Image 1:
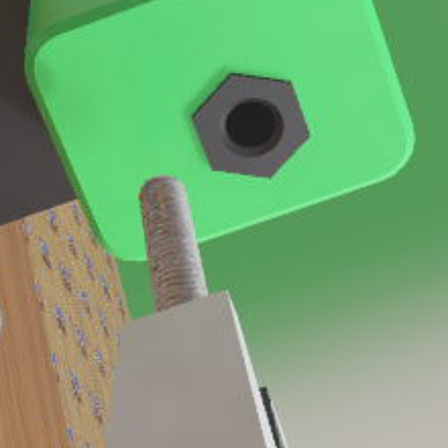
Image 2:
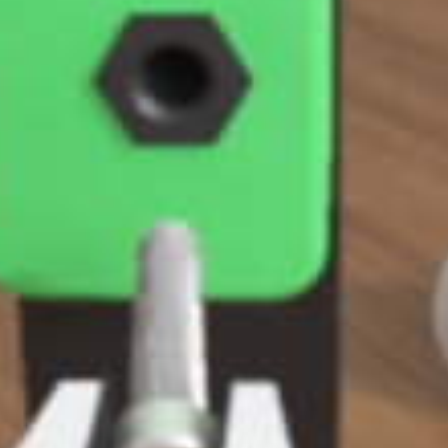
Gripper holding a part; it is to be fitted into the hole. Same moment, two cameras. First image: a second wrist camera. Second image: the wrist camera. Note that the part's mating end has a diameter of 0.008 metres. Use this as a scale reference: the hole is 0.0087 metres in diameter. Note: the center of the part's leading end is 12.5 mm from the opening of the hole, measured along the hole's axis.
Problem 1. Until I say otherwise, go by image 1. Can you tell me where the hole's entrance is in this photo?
(251, 127)

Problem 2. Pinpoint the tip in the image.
(162, 194)

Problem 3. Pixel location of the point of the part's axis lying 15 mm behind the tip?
(171, 246)

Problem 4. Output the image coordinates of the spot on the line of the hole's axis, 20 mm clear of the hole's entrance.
(267, 179)

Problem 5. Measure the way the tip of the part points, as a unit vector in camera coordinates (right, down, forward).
[-0.04, -0.42, 0.91]

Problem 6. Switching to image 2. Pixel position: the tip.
(168, 248)

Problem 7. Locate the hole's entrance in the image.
(172, 82)

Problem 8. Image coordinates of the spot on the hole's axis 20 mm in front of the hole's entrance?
(156, 149)

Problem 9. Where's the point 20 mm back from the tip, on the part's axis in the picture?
(168, 329)

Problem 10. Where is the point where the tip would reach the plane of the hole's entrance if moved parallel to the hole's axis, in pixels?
(178, 203)

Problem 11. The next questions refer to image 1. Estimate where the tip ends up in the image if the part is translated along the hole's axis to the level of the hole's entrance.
(157, 161)

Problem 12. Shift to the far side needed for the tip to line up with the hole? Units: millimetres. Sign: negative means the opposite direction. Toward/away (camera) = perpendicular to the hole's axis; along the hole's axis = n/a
-2.5

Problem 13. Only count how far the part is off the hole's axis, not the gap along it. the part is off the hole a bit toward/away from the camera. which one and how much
away, 2.5 mm

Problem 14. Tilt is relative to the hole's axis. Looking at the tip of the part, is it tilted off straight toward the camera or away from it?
Toward

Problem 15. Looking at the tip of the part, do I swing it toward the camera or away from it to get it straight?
Away
